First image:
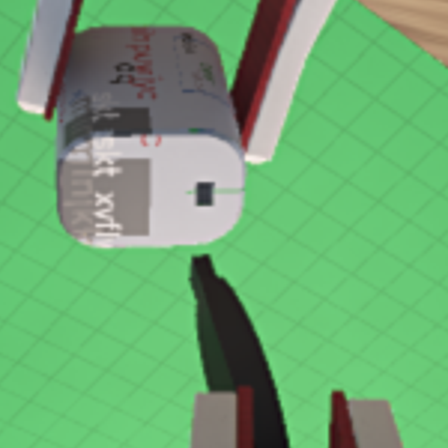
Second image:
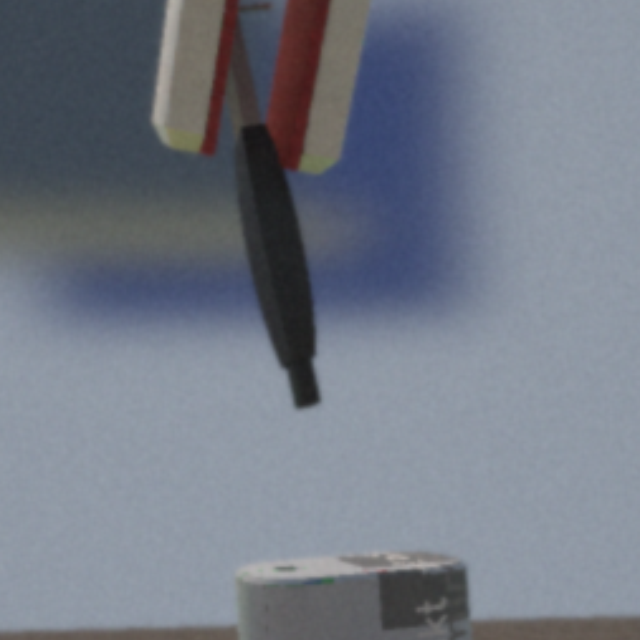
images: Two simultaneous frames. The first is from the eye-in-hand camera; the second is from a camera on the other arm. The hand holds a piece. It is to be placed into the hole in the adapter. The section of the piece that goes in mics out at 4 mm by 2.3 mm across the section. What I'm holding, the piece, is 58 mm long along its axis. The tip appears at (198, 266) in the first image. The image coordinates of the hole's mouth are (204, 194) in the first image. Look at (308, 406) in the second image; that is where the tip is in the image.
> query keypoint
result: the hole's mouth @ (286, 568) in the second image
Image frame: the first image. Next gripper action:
Swing the piece's tail end 7° left and 5° to the near side, pivoting on its tip. Roll it 2° counterclockwise, as seen from its tail end. Shift the piece 0.23 cm right and 0.36 cm to the far side. Then push it straight in.
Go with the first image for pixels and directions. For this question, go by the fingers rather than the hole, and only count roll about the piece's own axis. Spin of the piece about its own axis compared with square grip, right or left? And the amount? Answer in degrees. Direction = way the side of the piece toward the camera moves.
Unclear from this view: probably between 1° left and 30° right. I'd look again from closer, or from another side.
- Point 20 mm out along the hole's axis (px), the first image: (221, 291)
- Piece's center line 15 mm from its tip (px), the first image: (230, 359)
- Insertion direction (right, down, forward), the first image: [-0.12, -0.56, 0.82]
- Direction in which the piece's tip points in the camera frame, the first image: [-0.25, -0.60, 0.76]
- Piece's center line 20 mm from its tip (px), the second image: (271, 238)
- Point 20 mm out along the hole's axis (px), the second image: (276, 398)
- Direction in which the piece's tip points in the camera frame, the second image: [0.21, 0.98, -0.05]
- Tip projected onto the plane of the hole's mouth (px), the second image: (318, 569)
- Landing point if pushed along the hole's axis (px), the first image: (184, 176)
